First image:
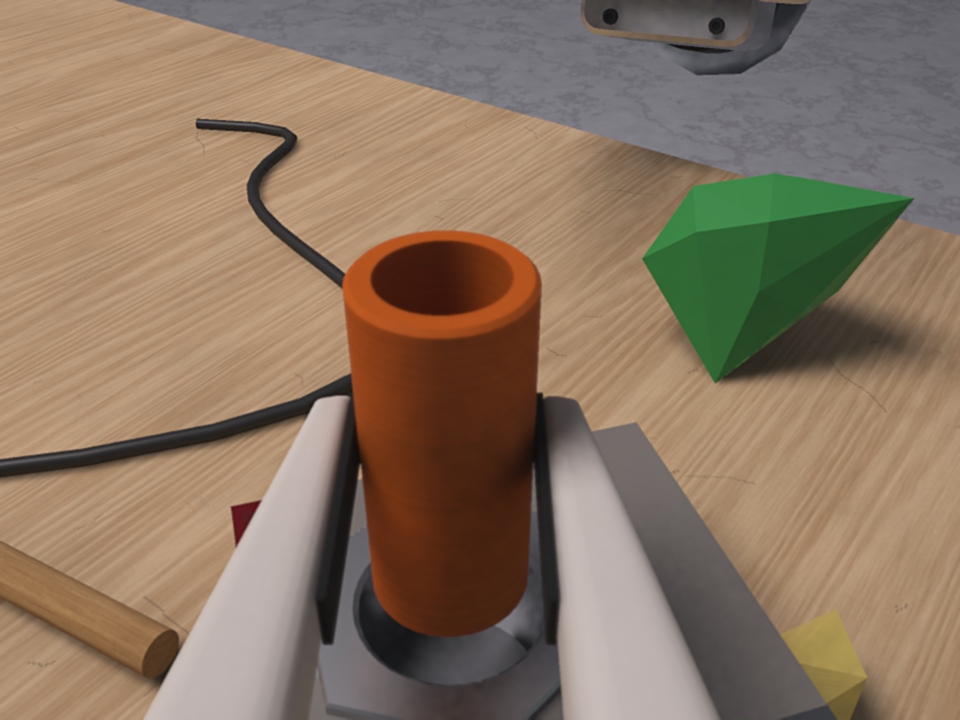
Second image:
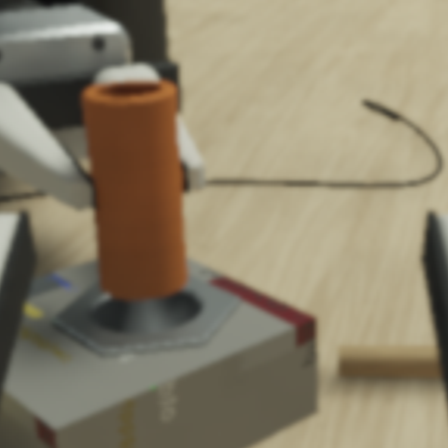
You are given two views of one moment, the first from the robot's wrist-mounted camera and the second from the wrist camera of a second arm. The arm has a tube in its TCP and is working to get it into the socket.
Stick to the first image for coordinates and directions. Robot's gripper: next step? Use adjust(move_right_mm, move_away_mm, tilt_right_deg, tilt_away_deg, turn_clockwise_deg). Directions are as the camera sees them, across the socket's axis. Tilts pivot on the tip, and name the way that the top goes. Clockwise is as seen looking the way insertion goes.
adjust(0.1, 0.8, 0, 0, 0)
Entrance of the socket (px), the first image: (451, 599)
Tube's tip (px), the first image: (450, 572)
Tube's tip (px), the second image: (144, 281)
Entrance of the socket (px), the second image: (146, 307)
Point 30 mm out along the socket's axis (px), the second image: (138, 197)
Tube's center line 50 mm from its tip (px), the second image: (129, 89)
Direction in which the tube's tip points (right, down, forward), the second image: [0.04, 0.95, 0.31]
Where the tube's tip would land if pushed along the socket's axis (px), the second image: (146, 306)
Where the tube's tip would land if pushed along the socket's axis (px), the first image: (451, 603)
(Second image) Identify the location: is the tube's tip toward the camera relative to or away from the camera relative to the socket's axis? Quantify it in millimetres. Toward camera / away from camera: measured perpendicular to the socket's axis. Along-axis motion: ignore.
Away, 0.8 mm
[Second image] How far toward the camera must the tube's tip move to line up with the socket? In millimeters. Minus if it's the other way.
+0.8
